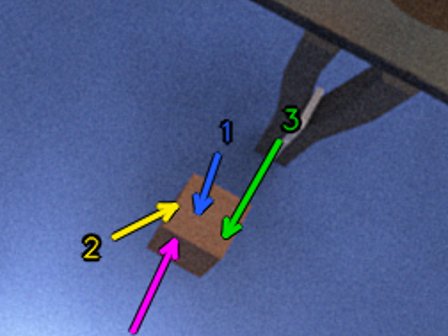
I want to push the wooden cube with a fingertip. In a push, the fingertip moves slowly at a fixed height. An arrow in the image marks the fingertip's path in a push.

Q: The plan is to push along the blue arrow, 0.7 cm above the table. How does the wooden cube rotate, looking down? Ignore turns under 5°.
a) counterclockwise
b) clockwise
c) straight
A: c
